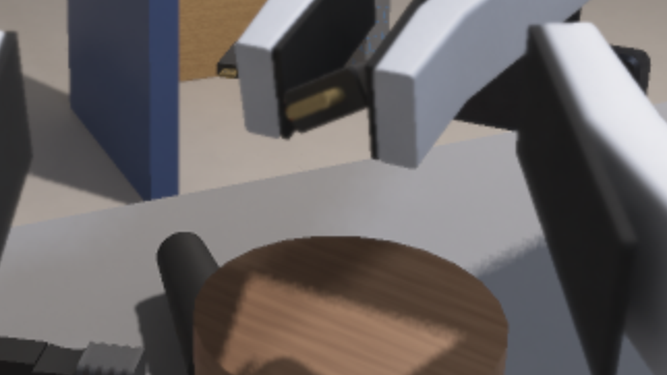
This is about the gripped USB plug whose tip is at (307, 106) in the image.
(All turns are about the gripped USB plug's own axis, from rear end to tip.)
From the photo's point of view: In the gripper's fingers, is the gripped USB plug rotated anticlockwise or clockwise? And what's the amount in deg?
anticlockwise, 30°
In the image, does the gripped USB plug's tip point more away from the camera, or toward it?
toward
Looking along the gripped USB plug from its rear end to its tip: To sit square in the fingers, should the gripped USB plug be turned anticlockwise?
yes
